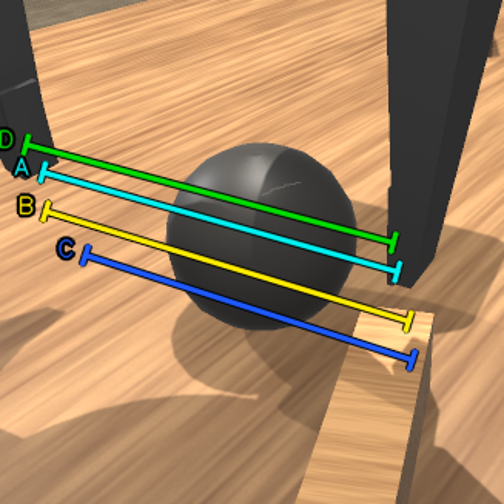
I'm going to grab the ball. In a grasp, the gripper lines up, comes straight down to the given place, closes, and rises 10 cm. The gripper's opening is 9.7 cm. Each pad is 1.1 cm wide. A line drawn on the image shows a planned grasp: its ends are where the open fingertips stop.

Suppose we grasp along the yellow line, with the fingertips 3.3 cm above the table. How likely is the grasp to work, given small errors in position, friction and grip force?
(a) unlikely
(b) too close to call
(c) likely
a
